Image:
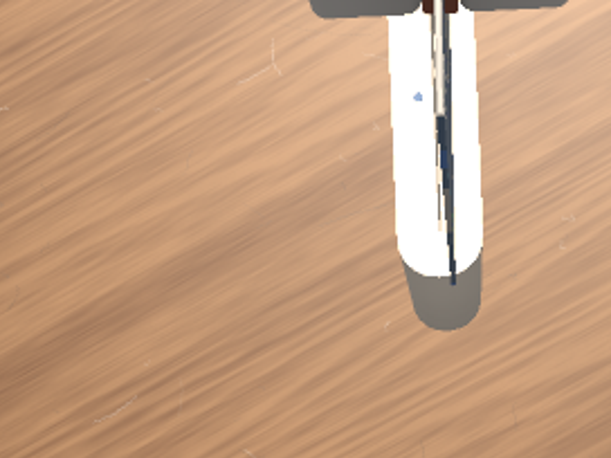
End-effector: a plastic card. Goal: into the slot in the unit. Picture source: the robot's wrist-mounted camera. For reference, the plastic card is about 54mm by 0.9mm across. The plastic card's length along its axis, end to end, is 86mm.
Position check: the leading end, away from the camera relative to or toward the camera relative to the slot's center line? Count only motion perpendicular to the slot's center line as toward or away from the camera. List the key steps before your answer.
Leading end at (450, 137), slot at (438, 96)
Gap along the axis ≈ 28.0 mm
Pushed straight in, it lands at (453, 184)
Its miss has a component of 88.6 px toward the camera
Scale that way ≈ 4.87 px/mm
Offset = 88.6 / 4.87 = 18.2 mm
Final answer: Toward

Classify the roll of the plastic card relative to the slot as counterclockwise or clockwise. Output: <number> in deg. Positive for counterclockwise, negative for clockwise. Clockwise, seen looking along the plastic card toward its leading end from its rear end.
-1

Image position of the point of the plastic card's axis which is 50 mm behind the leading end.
(443, 15)

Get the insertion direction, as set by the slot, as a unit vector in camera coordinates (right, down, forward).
[0.06, 0.01, 1.00]

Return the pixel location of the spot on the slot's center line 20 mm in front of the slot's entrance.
(434, 56)

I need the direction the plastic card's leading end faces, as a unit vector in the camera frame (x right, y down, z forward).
[0.06, 0.01, 1.00]

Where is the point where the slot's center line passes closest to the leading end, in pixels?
(433, 38)
